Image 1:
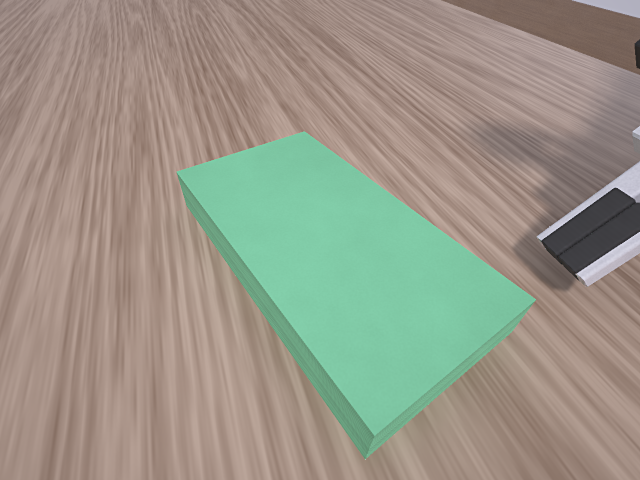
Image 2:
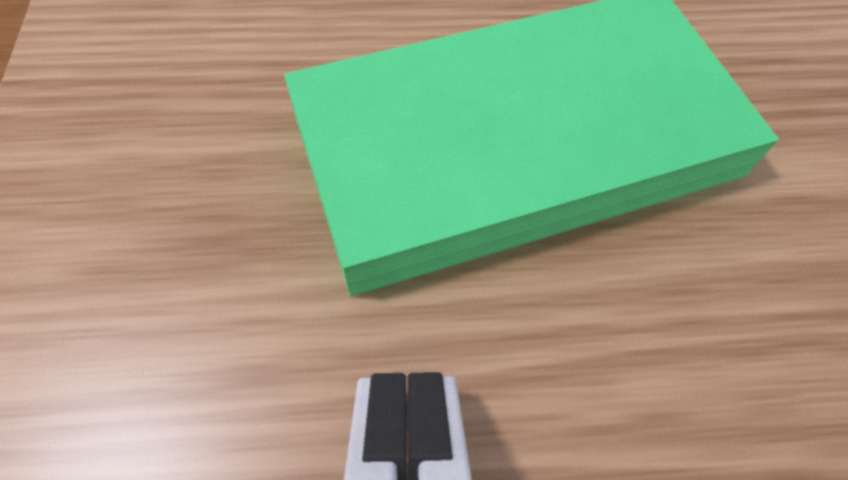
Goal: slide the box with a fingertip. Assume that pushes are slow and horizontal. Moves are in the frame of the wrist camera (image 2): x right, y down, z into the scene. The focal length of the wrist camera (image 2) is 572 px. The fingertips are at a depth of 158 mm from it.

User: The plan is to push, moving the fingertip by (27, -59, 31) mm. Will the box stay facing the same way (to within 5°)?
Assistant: No.
